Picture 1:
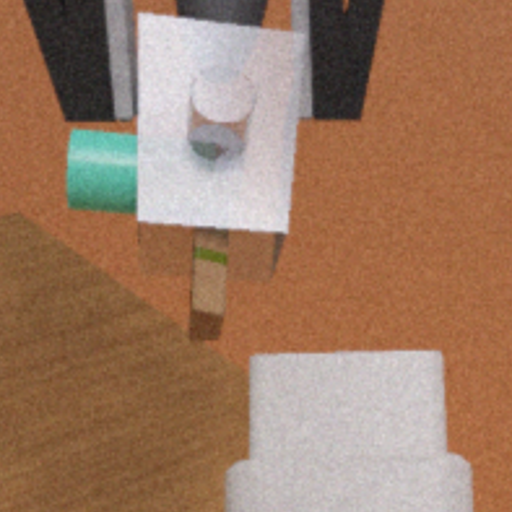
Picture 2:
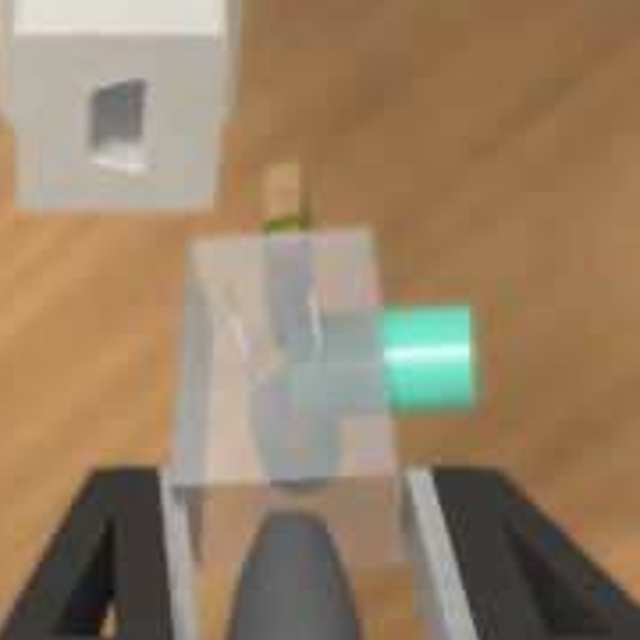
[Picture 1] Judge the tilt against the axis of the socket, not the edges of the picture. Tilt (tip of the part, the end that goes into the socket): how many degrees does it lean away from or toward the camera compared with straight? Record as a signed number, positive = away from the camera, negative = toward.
-3°

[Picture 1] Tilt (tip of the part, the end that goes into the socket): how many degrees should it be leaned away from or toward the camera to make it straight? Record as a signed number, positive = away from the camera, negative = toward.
3°

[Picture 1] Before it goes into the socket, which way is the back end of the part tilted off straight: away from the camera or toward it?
The back end is tilted 3° away from the camera.

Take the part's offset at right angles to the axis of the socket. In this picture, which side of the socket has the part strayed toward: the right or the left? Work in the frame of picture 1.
It has strayed toward the left.
